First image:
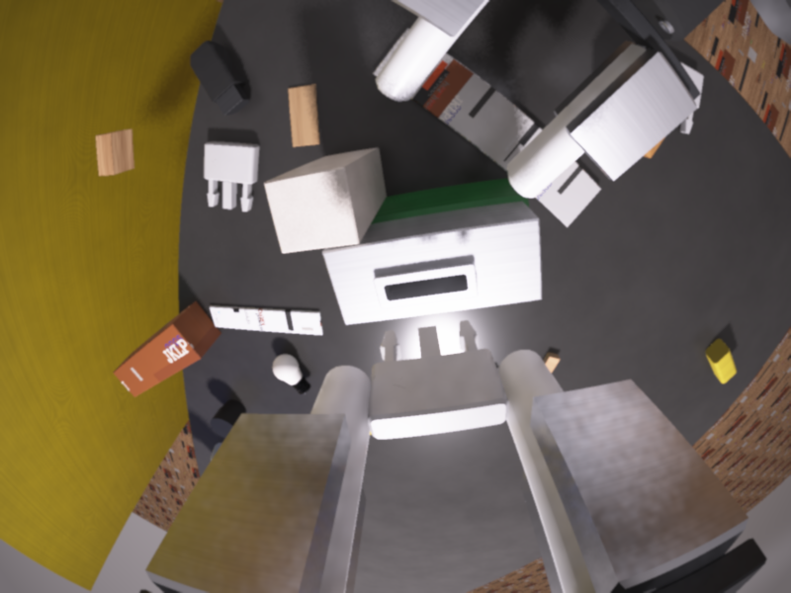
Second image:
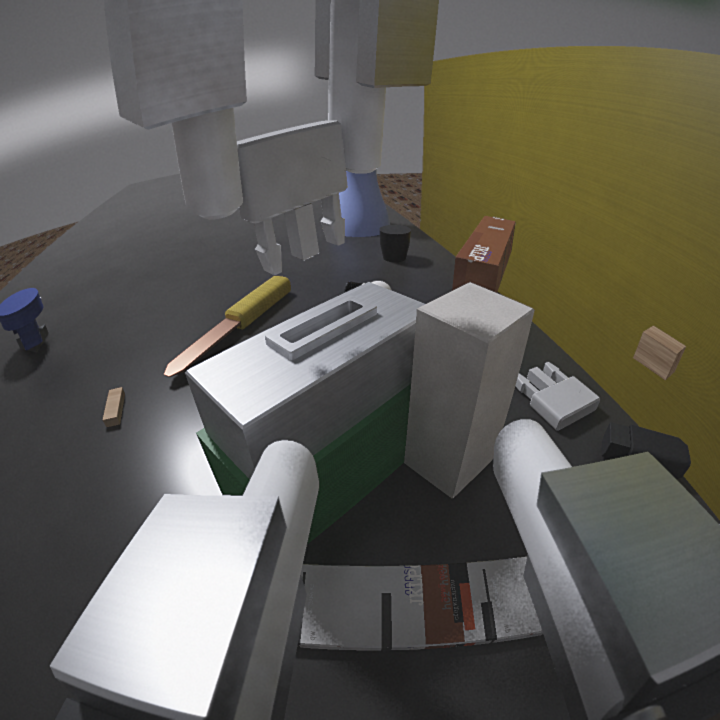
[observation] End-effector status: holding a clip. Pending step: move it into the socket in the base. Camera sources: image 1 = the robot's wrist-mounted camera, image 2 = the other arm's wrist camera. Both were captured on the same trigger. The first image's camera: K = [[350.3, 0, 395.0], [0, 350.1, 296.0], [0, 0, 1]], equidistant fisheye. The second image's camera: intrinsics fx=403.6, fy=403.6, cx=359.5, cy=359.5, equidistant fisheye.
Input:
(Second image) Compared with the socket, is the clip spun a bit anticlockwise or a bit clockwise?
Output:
clockwise

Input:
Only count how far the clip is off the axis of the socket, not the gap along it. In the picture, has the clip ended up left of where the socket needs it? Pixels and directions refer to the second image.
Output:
Yes

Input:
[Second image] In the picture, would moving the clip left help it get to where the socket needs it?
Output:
No

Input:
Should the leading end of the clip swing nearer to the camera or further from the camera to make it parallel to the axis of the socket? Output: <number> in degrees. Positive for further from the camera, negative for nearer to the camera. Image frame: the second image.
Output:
-4

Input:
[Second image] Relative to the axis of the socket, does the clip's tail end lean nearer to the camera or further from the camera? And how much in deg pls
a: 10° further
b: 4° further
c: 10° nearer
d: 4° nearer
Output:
d

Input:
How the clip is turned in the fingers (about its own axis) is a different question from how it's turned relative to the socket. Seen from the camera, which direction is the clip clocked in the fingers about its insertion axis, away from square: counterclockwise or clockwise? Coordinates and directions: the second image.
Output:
counterclockwise

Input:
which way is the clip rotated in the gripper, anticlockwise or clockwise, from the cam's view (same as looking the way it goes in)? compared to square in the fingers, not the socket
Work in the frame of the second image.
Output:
anticlockwise

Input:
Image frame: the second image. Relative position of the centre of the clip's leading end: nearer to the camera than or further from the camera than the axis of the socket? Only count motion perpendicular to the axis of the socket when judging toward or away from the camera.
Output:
Further

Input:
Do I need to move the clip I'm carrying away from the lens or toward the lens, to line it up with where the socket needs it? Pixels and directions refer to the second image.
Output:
I need to move it toward the lens.

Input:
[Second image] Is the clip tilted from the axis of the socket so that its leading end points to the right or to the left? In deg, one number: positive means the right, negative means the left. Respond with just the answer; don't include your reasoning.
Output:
5
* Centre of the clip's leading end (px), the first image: (427, 333)
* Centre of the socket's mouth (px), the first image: (425, 287)
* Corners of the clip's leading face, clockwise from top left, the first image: (385, 331), (468, 319), (469, 335), (388, 346)
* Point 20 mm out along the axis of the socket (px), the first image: (424, 314)
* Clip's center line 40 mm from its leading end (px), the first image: (439, 420)
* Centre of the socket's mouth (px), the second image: (323, 319)
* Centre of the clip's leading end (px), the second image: (305, 255)
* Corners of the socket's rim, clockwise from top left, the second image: (277, 335), (349, 299), (364, 306), (292, 344)
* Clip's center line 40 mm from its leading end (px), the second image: (286, 133)
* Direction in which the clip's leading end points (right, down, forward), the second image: [0.09, 0.76, 0.64]
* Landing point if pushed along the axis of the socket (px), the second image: (310, 314)
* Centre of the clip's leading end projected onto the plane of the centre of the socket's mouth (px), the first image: (429, 302)

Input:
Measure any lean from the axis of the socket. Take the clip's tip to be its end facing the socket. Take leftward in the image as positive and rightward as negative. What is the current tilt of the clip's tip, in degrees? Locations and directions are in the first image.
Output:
6°
